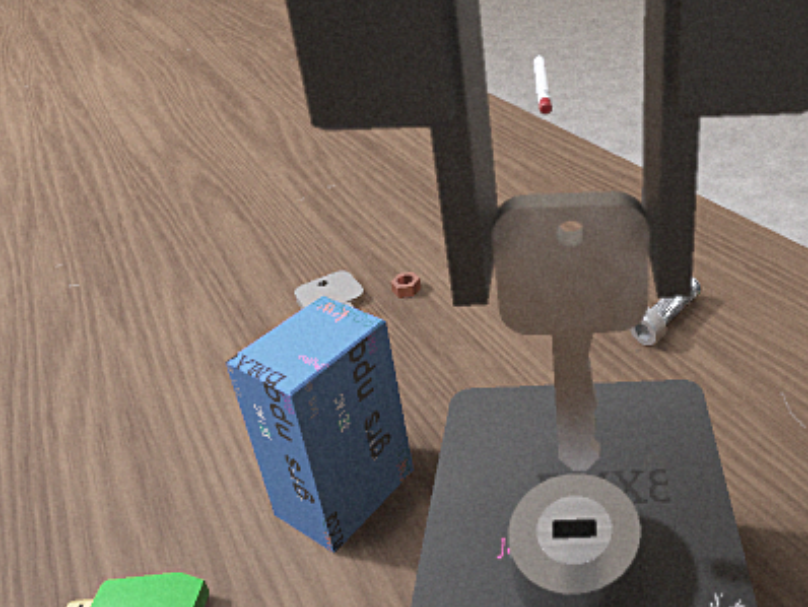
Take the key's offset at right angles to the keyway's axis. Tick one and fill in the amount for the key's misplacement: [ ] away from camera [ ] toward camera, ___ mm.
Away from camera, 3.7 mm

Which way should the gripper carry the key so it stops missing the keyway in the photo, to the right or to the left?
It should carry it to the left.

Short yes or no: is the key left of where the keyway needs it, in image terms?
No

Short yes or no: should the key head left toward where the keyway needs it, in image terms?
Yes
